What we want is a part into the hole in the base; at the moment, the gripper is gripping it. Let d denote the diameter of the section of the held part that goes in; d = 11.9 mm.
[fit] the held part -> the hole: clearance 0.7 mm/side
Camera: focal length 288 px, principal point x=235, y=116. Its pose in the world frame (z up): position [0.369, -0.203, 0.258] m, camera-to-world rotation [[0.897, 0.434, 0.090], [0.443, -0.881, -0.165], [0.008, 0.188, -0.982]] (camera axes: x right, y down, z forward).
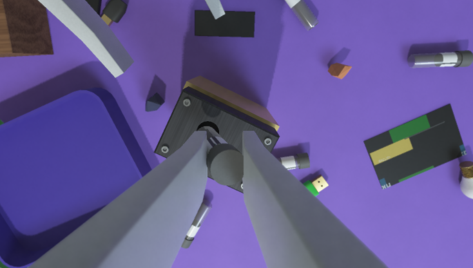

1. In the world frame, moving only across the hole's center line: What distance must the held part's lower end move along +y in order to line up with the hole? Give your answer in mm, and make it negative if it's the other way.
-0.9

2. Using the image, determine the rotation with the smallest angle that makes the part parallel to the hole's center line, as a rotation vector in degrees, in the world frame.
[7, -14, 0]

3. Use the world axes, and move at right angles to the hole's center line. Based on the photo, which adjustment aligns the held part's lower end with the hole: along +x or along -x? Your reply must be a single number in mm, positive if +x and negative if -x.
0.4

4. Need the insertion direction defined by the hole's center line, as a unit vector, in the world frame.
[0.00, 0.00, -1.00]

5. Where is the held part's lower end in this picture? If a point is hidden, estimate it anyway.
x=205, y=136

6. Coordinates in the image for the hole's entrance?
x=207, y=132

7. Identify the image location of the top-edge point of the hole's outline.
x=207, y=121

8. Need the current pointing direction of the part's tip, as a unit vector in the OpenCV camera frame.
[-0.28, -0.18, 0.94]

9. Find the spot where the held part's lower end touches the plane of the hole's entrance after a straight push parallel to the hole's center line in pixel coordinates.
x=207, y=130
